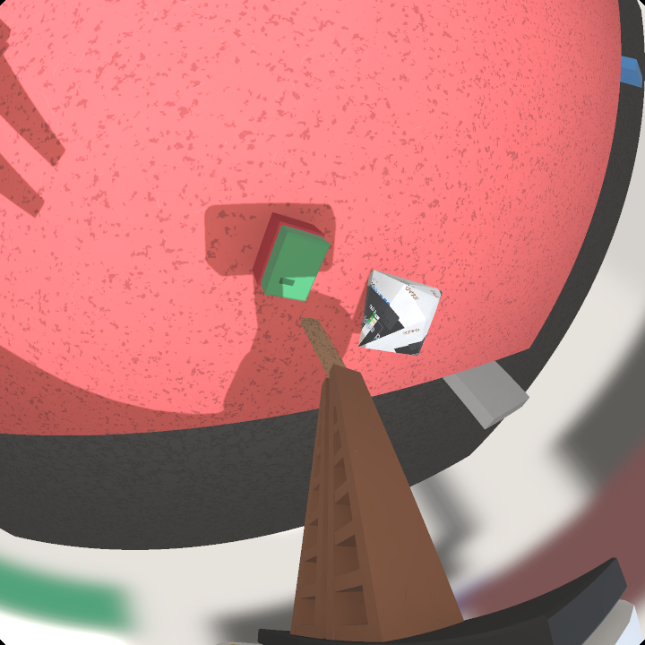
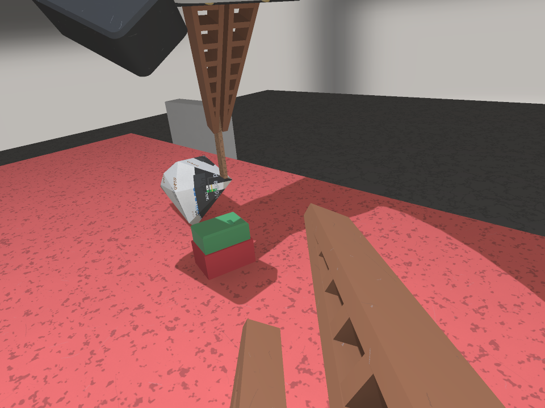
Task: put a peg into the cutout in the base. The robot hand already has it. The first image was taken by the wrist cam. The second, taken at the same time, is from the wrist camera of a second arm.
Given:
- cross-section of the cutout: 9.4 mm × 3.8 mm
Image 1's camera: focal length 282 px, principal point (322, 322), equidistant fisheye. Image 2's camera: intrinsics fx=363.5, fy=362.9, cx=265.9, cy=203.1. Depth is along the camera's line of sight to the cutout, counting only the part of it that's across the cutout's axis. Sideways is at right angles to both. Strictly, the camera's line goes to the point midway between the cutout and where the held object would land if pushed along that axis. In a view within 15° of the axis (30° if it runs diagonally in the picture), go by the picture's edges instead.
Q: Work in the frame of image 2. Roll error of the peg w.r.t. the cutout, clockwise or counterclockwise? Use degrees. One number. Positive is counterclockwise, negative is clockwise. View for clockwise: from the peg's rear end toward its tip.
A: 0
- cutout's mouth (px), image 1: (287, 282)
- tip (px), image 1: (309, 320)
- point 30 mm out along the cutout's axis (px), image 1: (302, 308)
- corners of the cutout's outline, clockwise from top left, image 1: (281, 277), (295, 280), (293, 286), (278, 283)
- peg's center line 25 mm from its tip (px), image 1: (327, 354)
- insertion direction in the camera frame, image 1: [-0.36, -0.58, 0.73]
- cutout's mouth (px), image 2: (230, 221)
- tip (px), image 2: (224, 177)
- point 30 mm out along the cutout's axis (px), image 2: (225, 189)
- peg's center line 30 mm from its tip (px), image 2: (219, 140)
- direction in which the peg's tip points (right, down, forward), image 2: [0.08, 0.91, 0.42]
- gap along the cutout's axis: 40 mm
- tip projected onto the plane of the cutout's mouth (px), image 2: (230, 221)
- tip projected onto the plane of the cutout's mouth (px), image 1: (287, 282)
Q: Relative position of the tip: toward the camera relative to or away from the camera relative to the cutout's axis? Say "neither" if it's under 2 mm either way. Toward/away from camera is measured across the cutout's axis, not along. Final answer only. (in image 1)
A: neither
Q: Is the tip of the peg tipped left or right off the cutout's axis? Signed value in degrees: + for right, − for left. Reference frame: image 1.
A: 0
